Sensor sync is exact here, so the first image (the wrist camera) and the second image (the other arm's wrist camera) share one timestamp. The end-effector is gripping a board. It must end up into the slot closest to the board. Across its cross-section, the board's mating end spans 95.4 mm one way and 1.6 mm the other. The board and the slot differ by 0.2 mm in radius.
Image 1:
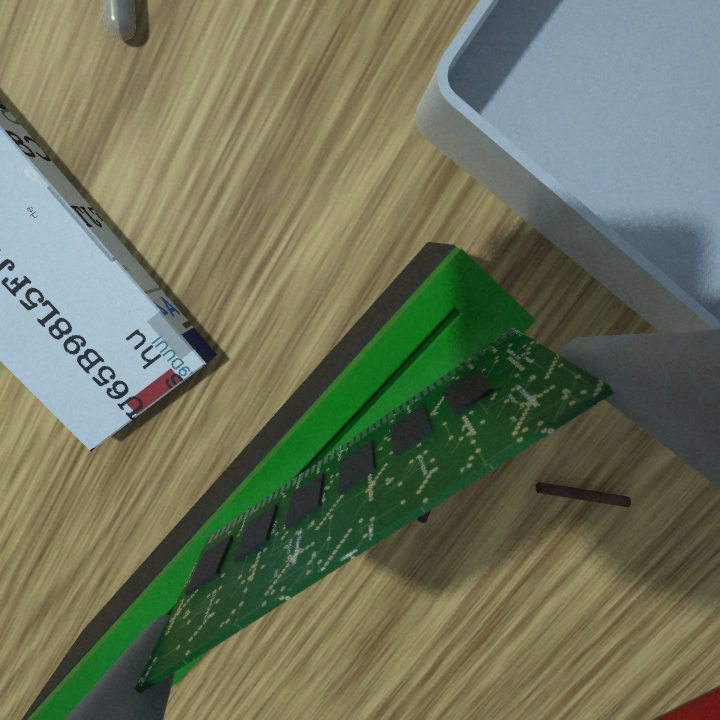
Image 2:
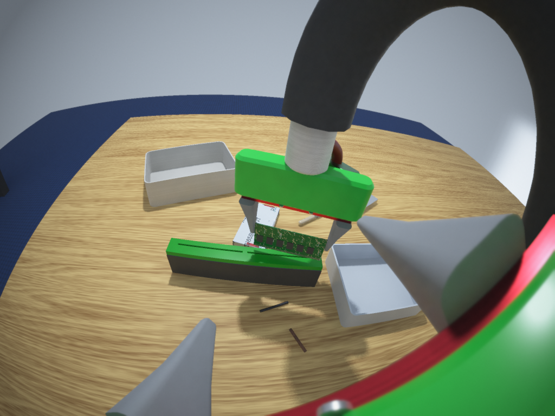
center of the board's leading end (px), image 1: (352, 441)
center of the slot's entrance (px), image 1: (334, 442)
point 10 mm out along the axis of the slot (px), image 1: (332, 460)
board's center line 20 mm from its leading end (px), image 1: (351, 484)
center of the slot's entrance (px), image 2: (281, 255)
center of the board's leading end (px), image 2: (286, 252)
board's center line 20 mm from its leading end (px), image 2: (288, 243)
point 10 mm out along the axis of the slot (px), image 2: (282, 250)
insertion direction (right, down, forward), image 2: [-0.13, 0.77, 0.63]
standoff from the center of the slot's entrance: 8.2 mm
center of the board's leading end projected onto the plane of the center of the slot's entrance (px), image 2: (285, 256)
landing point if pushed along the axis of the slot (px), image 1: (352, 428)
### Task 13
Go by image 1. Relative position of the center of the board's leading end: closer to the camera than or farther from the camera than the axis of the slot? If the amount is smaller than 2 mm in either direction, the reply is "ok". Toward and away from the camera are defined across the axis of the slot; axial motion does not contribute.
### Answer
closer
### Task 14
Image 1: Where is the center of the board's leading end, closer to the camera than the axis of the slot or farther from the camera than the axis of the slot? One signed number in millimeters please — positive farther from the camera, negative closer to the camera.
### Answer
-4.5
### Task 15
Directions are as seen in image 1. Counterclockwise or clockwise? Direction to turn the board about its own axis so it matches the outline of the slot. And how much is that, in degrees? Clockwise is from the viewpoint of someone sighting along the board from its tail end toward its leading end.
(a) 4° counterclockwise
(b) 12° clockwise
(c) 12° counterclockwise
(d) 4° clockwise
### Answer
c
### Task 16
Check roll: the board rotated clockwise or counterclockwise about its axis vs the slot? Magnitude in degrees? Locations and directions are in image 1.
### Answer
12° clockwise
